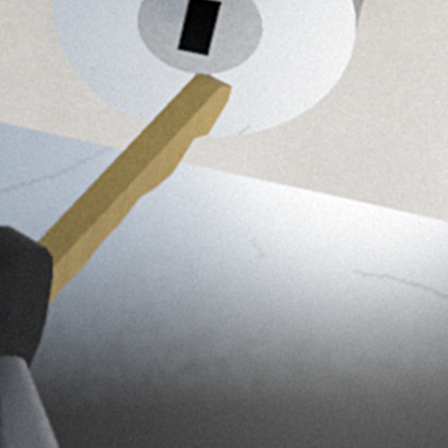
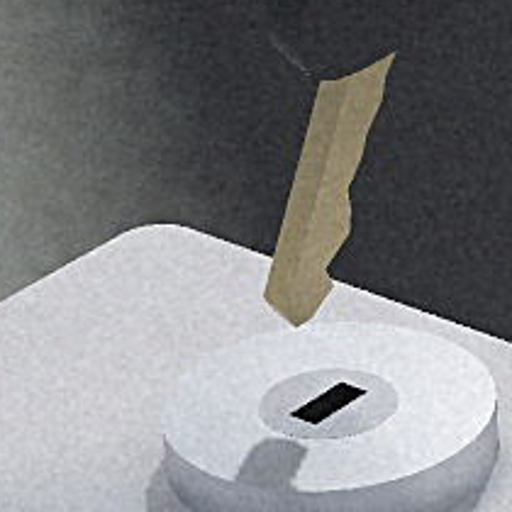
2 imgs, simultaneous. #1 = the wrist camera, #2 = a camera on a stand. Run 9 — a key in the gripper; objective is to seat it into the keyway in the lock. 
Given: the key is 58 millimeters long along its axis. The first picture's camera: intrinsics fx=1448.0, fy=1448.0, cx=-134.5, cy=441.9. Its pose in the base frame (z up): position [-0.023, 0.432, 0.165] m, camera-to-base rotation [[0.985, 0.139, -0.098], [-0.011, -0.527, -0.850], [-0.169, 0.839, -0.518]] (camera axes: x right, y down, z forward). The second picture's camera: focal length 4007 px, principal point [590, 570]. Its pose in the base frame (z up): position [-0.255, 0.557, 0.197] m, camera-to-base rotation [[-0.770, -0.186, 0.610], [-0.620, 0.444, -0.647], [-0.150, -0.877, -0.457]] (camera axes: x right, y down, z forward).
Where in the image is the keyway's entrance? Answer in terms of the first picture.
[199, 25]

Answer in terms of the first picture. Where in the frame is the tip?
[218, 87]

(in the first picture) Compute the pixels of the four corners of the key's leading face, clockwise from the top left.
[208, 73], [232, 86], [228, 101], [204, 88]

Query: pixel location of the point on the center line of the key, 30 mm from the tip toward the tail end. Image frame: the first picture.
[43, 276]

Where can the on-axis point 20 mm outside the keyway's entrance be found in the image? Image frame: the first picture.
[159, 165]

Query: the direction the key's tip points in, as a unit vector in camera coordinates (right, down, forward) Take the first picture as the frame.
[0.63, -0.67, 0.40]

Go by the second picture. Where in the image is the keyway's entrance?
[328, 403]

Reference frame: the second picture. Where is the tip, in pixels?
[292, 315]

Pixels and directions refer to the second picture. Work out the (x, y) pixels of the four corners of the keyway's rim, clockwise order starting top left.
[288, 415], [341, 382], [368, 392], [315, 425]

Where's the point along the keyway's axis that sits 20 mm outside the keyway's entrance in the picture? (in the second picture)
[311, 208]

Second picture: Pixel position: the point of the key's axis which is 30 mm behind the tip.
[362, 61]

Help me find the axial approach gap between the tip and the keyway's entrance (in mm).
8.2 mm

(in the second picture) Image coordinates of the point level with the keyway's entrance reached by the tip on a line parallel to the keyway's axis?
[299, 393]

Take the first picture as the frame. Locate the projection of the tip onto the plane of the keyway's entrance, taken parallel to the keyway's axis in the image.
[233, 32]

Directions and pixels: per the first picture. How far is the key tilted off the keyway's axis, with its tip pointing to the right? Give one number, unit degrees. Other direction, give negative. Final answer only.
21

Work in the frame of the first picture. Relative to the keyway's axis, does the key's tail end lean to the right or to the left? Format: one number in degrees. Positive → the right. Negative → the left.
-21

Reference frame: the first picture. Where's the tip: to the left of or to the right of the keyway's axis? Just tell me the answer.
right

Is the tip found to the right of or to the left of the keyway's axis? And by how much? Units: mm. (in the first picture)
right, 3.5 mm

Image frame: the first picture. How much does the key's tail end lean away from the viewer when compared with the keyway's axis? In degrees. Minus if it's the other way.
1

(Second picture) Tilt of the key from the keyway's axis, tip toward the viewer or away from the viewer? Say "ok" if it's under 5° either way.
away

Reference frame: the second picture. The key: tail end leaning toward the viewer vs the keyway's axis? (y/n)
yes
